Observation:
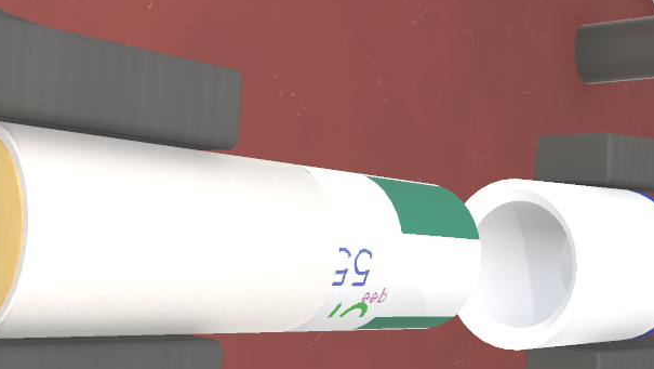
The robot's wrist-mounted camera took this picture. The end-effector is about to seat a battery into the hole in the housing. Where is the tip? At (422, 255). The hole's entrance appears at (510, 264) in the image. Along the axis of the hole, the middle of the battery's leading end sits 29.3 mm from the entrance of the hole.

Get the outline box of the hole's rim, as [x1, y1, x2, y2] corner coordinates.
[460, 200, 566, 328]
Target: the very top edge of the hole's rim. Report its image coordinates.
(510, 200)
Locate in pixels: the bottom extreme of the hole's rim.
(510, 328)
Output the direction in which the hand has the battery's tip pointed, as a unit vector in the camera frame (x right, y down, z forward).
[0.69, 0.05, 0.72]
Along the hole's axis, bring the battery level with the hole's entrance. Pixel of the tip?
(538, 257)
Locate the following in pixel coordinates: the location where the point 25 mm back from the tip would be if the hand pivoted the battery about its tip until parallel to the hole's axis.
(294, 254)
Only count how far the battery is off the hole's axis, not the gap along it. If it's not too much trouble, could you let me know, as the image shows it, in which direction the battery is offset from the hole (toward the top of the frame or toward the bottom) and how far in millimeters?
Toward the top of the frame, 1 mm
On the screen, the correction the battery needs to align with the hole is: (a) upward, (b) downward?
(b) downward
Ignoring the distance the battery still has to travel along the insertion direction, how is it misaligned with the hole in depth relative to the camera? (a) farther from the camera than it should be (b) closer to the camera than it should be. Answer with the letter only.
b
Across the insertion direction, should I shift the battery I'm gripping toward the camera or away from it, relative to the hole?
I should shift it away from the camera.
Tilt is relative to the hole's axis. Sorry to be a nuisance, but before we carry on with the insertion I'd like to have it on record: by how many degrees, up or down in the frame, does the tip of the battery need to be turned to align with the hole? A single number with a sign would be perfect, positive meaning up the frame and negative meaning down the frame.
+2°
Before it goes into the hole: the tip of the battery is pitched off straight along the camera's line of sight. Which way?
Away from the lens
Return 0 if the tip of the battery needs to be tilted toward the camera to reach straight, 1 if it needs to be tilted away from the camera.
0
